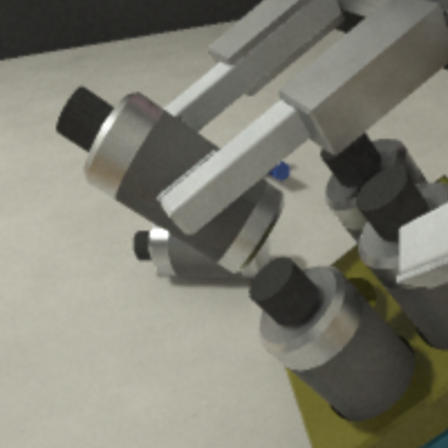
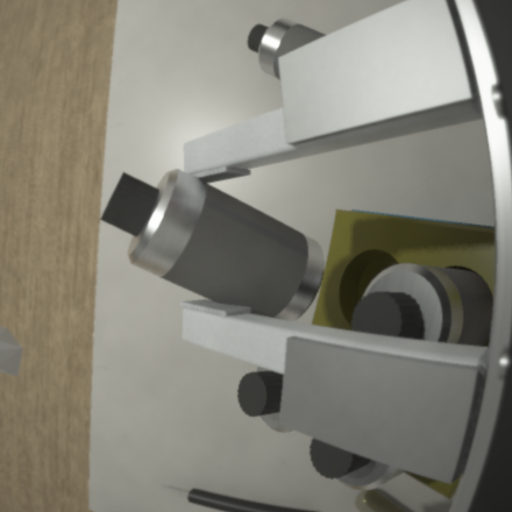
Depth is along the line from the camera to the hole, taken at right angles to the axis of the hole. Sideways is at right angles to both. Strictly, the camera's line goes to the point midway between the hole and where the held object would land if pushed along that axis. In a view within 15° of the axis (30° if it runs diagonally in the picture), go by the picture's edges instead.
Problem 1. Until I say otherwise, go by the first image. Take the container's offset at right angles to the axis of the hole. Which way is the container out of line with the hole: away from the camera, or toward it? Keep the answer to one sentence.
It is out of line away from the camera.
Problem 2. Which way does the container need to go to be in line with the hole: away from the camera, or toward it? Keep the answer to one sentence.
It needs to go toward the camera.
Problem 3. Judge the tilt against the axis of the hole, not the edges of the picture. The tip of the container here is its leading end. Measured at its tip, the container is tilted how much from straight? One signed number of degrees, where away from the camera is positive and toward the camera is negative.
-18°
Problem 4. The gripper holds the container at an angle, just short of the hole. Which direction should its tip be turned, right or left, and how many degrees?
Left, 13 degrees
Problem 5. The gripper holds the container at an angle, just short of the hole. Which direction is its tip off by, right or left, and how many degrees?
Right, 13 degrees
